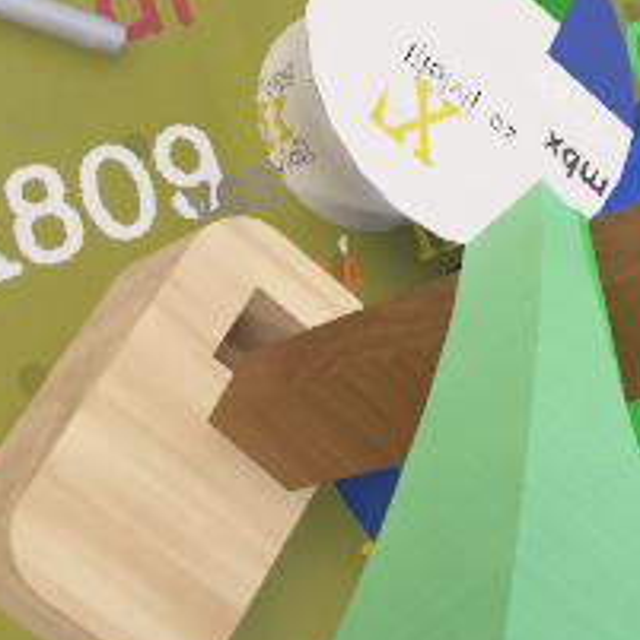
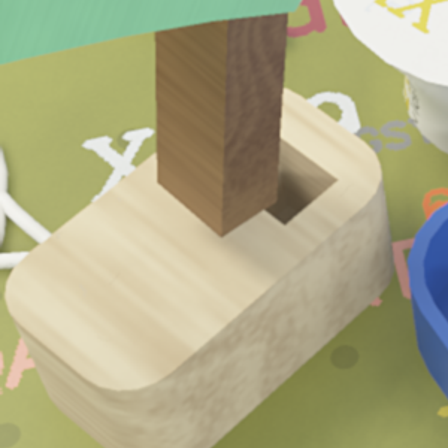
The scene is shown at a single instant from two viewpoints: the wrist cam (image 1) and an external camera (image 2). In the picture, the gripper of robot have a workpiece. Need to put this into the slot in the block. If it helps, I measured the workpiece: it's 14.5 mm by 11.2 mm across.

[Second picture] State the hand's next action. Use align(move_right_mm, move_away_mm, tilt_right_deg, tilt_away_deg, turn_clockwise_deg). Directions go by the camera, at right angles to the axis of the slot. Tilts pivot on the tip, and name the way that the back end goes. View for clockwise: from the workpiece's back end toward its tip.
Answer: align(9.8, 6.8, -10, -2, -1)
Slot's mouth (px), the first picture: (278, 355)
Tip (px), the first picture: (266, 422)
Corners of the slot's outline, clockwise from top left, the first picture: (257, 285), (341, 354), (298, 425), (211, 356)
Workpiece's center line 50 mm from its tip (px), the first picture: (560, 328)
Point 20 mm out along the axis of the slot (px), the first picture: (355, 333)
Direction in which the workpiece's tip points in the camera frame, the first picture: [-0.68, 0.29, 0.68]
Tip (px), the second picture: (216, 192)
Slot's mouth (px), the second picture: (278, 177)
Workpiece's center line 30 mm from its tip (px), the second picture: (220, 58)
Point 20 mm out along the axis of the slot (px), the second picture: (260, 99)
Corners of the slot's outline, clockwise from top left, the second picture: (217, 174), (271, 130), (338, 179), (284, 225)
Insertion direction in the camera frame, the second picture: [-0.06, 0.55, 0.83]
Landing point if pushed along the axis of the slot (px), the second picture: (225, 223)
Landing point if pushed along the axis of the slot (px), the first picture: (236, 428)

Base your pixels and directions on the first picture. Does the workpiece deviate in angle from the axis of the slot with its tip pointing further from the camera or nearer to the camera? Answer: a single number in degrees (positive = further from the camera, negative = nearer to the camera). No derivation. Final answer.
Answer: -10.1

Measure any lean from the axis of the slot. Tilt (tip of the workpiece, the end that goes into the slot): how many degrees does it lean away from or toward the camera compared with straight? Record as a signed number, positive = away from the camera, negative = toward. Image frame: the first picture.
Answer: -10.1°
